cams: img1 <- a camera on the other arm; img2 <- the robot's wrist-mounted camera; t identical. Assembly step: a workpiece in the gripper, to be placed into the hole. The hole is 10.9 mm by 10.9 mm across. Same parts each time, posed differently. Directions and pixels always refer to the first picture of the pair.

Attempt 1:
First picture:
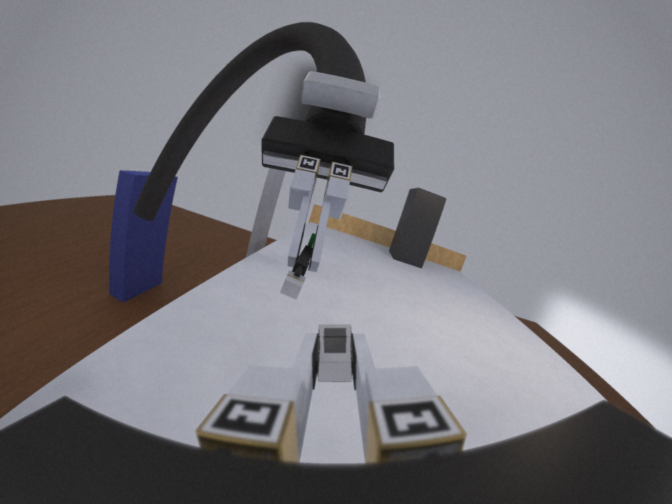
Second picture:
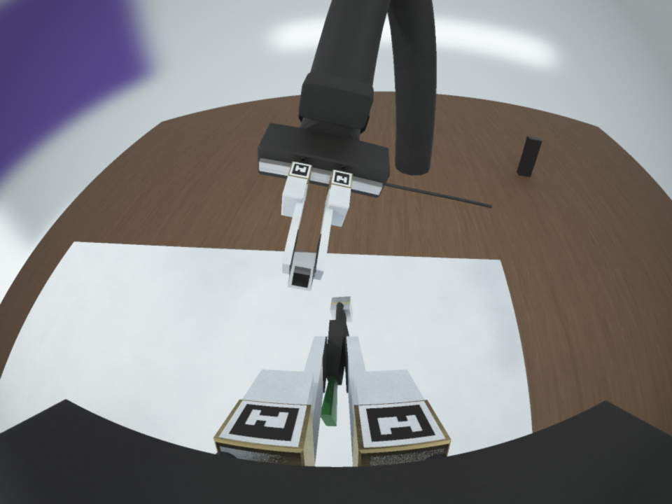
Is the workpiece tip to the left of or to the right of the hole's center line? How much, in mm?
left, 26 mm
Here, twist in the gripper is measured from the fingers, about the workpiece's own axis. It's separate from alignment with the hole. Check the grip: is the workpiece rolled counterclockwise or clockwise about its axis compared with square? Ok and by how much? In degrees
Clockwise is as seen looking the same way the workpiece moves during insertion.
counterclockwise, 10°
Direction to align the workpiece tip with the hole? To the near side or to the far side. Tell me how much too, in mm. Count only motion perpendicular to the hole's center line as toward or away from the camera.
far side, 6 mm
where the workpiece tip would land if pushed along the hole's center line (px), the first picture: (283, 320)
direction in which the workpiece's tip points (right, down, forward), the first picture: [-0.09, 0.43, -0.90]

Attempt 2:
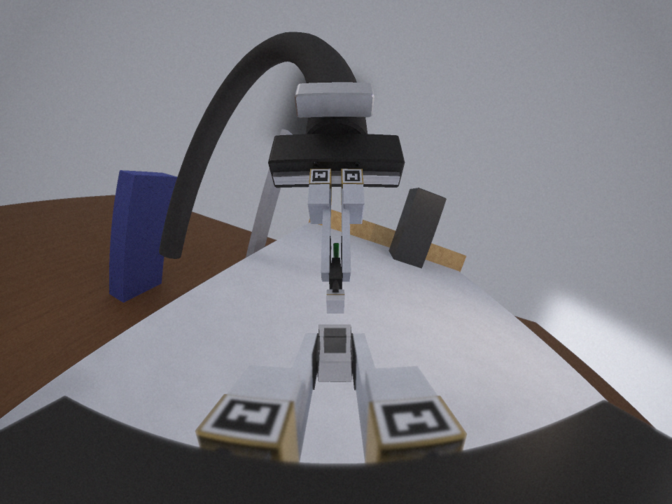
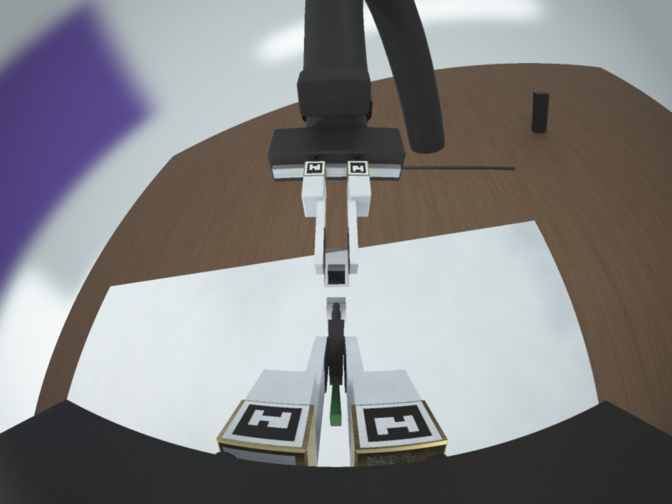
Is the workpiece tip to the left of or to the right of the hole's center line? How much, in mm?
0 mm
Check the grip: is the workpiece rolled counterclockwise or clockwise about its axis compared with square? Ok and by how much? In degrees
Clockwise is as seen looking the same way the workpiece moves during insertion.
0°
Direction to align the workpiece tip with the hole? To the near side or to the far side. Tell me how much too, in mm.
0 mm
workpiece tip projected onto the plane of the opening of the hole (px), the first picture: (335, 335)
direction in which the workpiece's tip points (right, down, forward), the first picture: [0.00, 0.46, -0.89]
